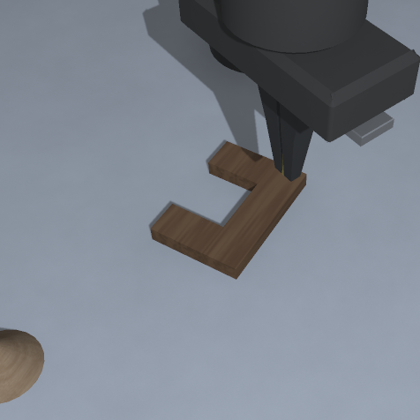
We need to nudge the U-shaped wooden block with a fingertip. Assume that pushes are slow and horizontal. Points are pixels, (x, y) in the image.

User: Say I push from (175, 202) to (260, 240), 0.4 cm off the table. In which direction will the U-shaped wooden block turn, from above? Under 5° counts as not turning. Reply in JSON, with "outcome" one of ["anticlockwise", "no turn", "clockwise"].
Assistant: {"outcome": "anticlockwise"}

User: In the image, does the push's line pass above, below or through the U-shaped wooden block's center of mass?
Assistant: Below it

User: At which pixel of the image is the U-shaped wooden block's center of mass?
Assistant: (237, 208)

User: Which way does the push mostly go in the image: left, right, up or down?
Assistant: right
